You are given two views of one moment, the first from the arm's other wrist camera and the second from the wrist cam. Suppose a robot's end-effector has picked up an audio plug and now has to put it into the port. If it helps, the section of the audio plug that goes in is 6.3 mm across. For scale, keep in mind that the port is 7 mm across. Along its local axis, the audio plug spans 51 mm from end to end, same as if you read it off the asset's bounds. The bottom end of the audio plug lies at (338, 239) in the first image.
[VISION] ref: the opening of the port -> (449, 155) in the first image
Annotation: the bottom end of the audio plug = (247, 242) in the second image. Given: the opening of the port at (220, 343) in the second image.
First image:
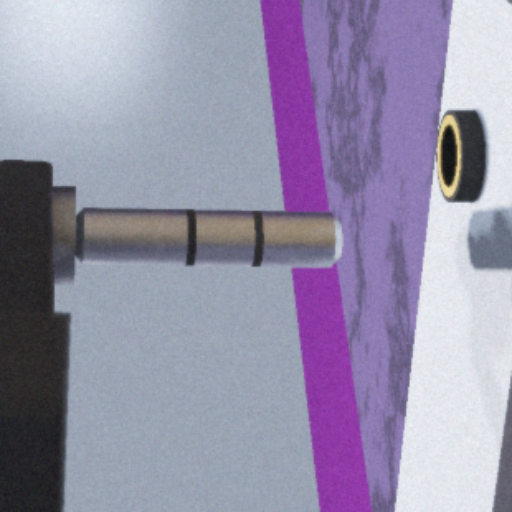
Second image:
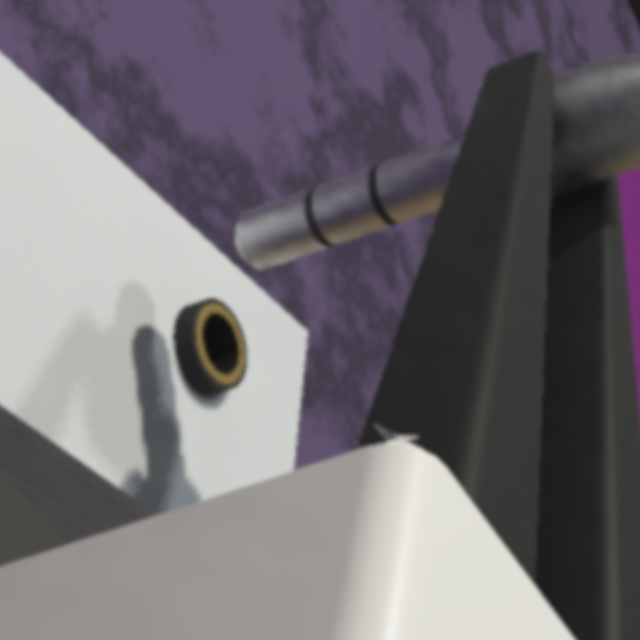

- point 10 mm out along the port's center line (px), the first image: (358, 154)
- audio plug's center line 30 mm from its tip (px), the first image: (74, 235)
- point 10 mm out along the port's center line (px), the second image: (298, 318)
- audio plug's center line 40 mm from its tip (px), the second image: (591, 123)
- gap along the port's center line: 1.08 cm
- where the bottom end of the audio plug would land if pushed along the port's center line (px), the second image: (161, 272)
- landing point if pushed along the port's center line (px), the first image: (432, 241)

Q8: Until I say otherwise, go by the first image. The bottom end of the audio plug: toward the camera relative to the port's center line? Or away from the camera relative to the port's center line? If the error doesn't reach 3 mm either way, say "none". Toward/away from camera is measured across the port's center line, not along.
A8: away

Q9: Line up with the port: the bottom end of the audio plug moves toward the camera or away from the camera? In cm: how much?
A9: toward, 0.66 cm

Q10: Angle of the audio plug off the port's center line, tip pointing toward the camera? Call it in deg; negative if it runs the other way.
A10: 0

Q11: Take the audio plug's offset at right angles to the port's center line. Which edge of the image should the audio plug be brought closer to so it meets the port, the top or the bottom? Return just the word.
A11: top

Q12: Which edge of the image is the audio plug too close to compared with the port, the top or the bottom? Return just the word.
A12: bottom
